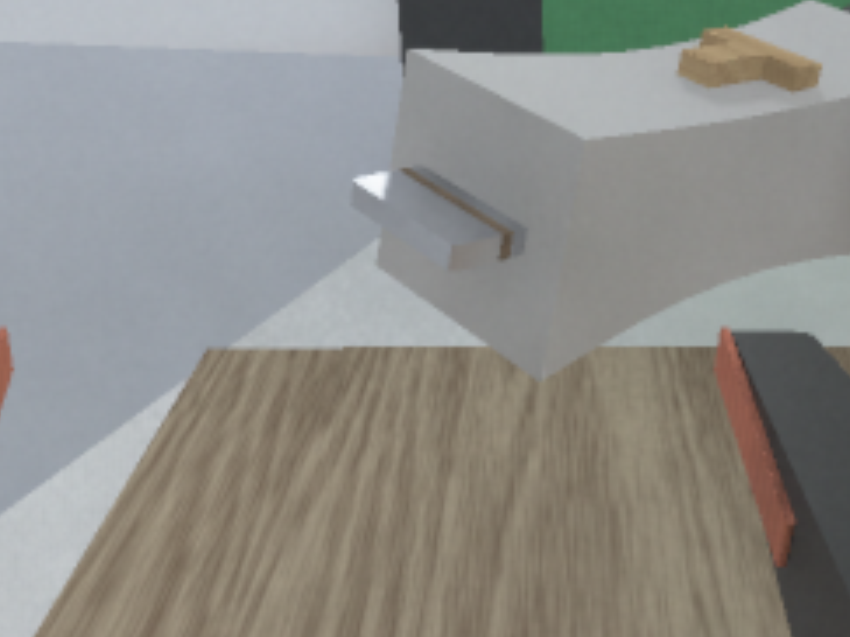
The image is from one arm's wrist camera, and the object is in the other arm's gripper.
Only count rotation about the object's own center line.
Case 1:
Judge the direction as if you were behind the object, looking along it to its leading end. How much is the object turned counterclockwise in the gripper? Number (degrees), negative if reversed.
12
